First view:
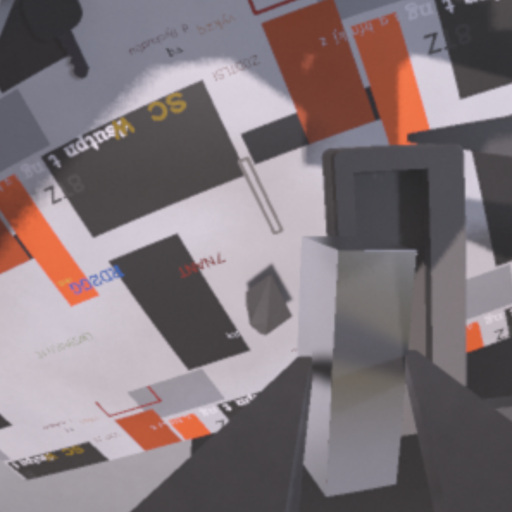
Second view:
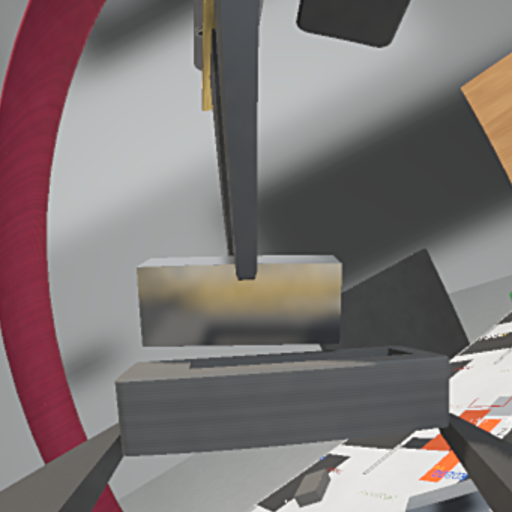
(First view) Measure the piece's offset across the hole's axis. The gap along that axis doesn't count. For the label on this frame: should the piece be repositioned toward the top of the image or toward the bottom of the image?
Top

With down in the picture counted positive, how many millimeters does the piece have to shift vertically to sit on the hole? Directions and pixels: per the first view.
-13.2 mm

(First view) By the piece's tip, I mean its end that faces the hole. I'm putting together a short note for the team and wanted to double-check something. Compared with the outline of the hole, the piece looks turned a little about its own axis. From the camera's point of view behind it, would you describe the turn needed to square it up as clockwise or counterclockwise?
Counterclockwise

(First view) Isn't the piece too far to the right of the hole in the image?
No

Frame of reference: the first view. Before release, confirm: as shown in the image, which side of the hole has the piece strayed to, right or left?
Left

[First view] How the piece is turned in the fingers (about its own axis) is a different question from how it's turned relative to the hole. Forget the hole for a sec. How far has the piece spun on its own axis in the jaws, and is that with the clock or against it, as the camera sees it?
7 degrees with the clock

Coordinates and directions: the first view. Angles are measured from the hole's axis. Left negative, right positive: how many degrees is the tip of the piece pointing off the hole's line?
-13°

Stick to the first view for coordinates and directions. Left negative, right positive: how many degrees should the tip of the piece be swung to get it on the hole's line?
13°

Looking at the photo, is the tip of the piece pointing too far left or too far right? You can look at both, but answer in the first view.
It's pointing too far left.
